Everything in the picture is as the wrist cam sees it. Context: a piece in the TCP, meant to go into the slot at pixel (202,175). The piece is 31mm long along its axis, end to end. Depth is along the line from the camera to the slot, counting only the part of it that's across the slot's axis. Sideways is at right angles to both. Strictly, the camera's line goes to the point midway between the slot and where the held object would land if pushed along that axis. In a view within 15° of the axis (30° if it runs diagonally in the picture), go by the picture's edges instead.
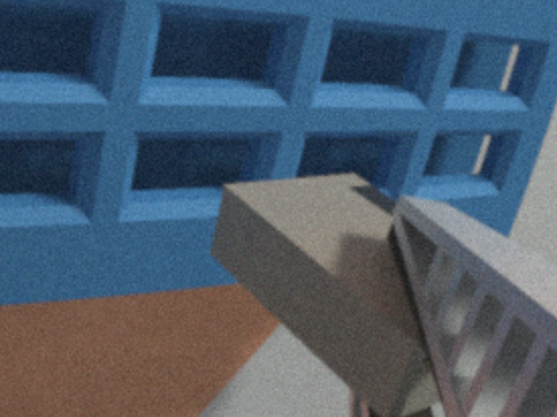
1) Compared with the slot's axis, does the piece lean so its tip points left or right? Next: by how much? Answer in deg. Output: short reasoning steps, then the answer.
Tip at (281, 209)
20 mm back along its center line: (395, 299)
If it were straight, that would be at (383, 306)
The difference has a component of 13.9 px right
At about 10.17 px/mm, that's 13.9 / 10.17 = 1.4 mm
Its tail end leans asin(1.4 / 20) = 4° that way, so its tip points left
Answer: left, 4 deg
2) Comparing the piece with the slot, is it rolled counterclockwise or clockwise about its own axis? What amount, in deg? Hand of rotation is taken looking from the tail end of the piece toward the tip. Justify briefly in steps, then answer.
Across its tip, its midline runs from (274, 236) to (287, 181)
Matched to the slot, that would run from (274, 236) to (287, 181)
So it's rolled about 0°
Answer: 0 deg
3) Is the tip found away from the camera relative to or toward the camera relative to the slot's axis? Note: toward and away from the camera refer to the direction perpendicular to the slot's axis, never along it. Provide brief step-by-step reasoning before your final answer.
Tip at (281, 209), slot at (202, 175)
Gap along the axis ≈ 23.7 mm
Pushed straight in, it lands at (195, 126)
Its miss has a component of 40.2 px toward the camera
Scale that way ≈ 5.63 px/mm
Offset = 40.2 / 5.63 = 7.1 mm
Answer: toward
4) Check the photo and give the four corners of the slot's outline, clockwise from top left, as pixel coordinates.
(144, 144), (268, 143), (254, 203), (132, 209)
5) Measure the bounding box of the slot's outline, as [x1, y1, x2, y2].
[132, 143, 268, 209]
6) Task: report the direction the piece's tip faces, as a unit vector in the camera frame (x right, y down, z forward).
[-0.53, -0.36, 0.77]
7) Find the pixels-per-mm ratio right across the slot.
6.9
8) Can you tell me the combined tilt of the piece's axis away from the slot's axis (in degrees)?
4 deg
